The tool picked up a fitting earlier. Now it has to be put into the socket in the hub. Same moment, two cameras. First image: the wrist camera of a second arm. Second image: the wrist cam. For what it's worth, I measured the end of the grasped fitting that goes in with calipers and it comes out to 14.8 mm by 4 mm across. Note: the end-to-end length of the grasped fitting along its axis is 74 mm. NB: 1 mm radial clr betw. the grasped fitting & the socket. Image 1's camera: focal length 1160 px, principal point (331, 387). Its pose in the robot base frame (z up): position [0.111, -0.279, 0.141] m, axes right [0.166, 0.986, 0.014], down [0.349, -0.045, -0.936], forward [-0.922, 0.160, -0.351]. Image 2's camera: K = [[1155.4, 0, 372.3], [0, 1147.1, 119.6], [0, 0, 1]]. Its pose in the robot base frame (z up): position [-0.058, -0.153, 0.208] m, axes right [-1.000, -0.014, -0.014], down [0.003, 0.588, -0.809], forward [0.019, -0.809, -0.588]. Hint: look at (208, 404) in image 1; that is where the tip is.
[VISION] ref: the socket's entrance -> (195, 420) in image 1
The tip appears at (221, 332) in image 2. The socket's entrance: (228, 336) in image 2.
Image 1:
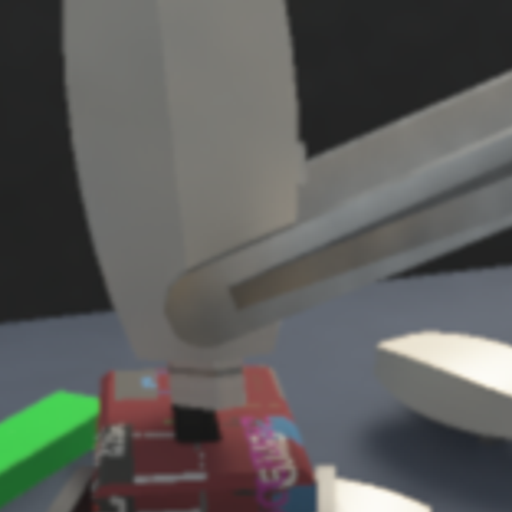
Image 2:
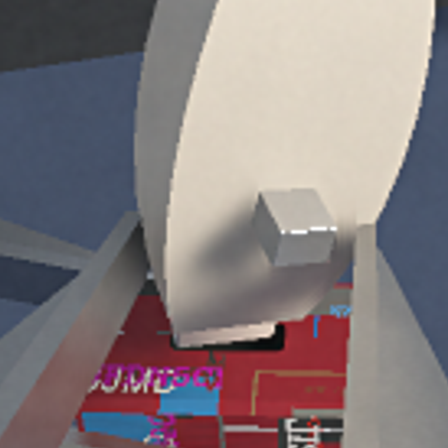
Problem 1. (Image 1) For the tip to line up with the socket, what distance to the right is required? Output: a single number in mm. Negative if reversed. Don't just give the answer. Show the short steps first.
Tip at (208, 404), socket at (195, 420)
Gap along the axis ≈ 2.5 mm
Pushed straight in, it lands at (208, 421)
Its miss has a component of 12.6 px to the right
Scale that way ≈ 7.54 px/mm
Offset = 12.6 / 7.54 = 1.7 mm
Answer: -1.7
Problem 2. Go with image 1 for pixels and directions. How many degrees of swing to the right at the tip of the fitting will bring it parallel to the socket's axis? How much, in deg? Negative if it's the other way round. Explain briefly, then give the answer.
Tip at (208, 404)
30 mm back along its center line: (184, 176)
If it were straight, that would be at (202, 177)
The difference has a component of 18.5 px to the left
At about 7.93 px/mm, that's 18.5 / 7.93 = 2.3 mm
Its rear end leans asin(2.3 / 30) = 4° that way, so its tip points to the right
Answer: -4
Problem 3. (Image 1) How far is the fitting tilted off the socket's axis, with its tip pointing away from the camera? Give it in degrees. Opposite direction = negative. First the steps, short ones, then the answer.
If it were straight, the fitting would be seen about 70° from end-on
It's seen about 83° from end-on
Its rear end leans 83 - 70 = 13° further from the camera, so its tip points nearer to the camera
Answer: -13
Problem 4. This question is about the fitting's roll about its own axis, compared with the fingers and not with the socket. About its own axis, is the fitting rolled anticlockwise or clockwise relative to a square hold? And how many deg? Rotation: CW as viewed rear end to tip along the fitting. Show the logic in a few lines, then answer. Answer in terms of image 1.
Across its tip, its midline runs from (195, 406) to (220, 402)
Square in the fingers, that would run from (193, 406) to (222, 403)
So it's rolled about 24° anticlockwise
Answer: 24° anticlockwise
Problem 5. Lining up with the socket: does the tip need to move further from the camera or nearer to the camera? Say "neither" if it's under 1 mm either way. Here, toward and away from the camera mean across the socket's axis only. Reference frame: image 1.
neither
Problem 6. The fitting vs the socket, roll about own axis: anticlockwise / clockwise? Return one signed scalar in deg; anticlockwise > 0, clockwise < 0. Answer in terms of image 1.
24
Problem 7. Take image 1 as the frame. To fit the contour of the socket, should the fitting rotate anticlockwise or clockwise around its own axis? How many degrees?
24° clockwise
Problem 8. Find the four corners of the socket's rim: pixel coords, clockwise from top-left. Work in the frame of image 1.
(170, 401), (214, 399), (223, 442), (175, 445)
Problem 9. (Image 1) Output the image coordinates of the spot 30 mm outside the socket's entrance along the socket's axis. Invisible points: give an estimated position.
(189, 196)
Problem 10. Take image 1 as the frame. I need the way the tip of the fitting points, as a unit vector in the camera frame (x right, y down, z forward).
[0.09, 0.99, 0.12]
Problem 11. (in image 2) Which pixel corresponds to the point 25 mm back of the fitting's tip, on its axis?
(253, 199)
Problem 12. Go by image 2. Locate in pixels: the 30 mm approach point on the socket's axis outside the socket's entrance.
(215, 179)
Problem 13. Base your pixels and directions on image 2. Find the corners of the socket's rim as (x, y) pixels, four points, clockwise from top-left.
(174, 320), (287, 322), (283, 353), (167, 350)
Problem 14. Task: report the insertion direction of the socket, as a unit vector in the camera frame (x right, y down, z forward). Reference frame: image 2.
[-0.02, 0.81, 0.59]
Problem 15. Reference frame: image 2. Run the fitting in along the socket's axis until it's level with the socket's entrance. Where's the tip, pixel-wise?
(222, 344)
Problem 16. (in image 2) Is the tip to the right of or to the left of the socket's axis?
left
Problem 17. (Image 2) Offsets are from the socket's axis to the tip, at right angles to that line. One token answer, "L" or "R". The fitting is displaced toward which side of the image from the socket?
L
